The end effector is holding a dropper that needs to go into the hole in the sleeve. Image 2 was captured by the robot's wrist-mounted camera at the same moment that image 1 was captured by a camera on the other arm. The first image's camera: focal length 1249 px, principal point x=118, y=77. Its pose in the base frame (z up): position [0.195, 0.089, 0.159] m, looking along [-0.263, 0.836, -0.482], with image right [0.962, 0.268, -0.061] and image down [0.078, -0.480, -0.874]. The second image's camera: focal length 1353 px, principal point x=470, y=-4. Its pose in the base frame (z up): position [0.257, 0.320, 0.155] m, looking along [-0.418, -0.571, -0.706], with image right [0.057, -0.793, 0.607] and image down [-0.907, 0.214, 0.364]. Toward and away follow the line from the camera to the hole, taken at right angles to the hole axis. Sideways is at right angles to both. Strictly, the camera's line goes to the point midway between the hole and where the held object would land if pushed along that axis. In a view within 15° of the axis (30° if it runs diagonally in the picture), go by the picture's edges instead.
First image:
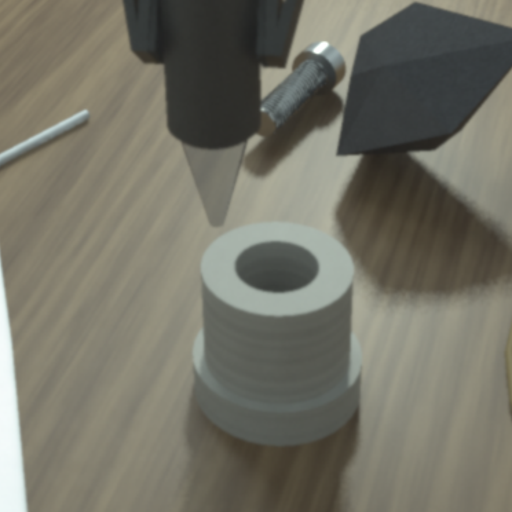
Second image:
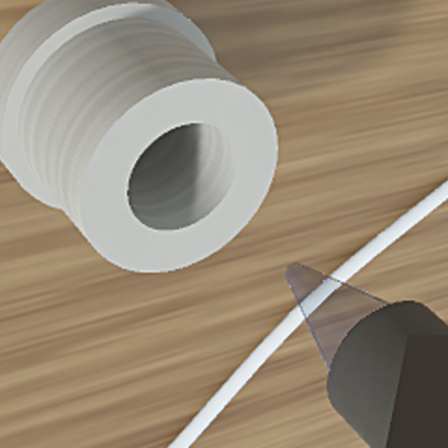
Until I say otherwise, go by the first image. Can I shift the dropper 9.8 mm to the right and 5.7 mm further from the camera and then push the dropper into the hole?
Yes. It's already straight, so go ahead.
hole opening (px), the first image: x=276, y=266
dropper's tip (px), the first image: x=216, y=223
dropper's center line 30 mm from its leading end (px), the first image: x=212, y=60
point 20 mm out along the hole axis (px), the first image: x=276, y=168
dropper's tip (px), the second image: x=293, y=270
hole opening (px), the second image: x=183, y=177
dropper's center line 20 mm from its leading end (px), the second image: x=388, y=364
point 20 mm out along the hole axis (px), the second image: x=266, y=260
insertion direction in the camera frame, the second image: [-0.61, -0.36, 0.71]
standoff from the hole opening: 13.1 mm
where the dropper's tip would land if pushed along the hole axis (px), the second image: x=239, y=218
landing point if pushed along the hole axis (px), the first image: x=218, y=287
